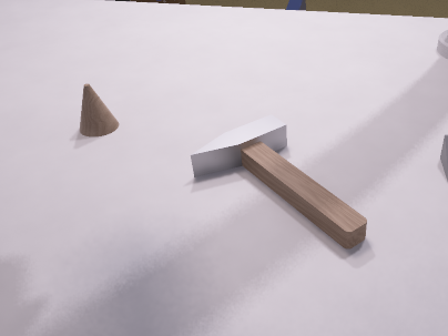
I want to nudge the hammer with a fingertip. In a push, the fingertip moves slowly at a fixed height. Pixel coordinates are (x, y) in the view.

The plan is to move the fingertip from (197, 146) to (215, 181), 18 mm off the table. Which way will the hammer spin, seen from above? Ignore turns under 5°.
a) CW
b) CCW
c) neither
b
